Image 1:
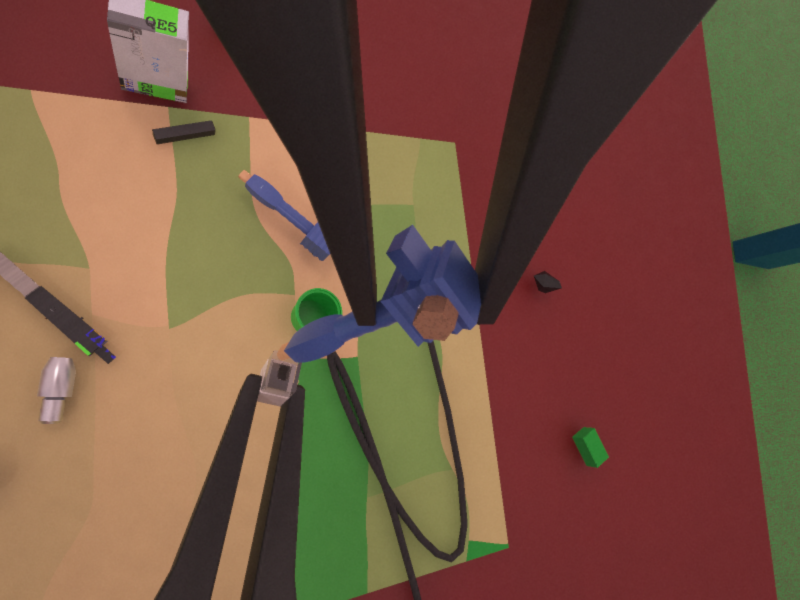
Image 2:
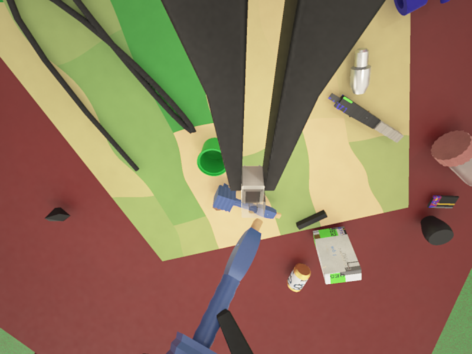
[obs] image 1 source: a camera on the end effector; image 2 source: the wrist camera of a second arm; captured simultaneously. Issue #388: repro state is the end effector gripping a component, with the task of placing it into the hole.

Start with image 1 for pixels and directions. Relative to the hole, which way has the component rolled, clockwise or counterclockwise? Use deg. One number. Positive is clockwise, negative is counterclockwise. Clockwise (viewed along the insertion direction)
20
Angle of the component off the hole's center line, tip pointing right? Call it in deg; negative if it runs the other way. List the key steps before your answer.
Tip at x=282, y=352
50 mm back along its center line: x=390, y=310
If it were straight, that would be at x=325, y=293
The difference has a component of 72.9 px right
At about 3.37 px/mm, that's 72.9 / 3.37 = 21.6 mm
Its rear end leans asin(21.6 / 50) = 26° that way, so its tip points left
=> -26
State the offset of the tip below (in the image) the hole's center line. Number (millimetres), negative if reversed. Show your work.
Tip at x=282, y=352, hole at x=284, y=371
Gap along the axis ≈ 2.9 mm
Pushed straight in, it lands at x=281, y=355
Its miss has a component of 15.4 px up in the image
Scale that way ≈ 2.68 px/mm
Offset = 15.4 / 2.68 = 5.7 mm
=> -5.7
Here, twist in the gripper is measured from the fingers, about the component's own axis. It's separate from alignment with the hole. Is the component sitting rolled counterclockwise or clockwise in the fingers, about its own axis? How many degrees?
26° clockwise
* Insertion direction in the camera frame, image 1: [-0.43, 0.41, 0.81]
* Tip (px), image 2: x=258, y=221
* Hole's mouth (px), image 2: x=253, y=210
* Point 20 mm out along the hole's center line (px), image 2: x=255, y=249
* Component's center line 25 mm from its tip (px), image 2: x=236, y=268
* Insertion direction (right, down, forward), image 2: [0.00, -0.77, 0.64]
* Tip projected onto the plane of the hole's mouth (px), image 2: x=257, y=216
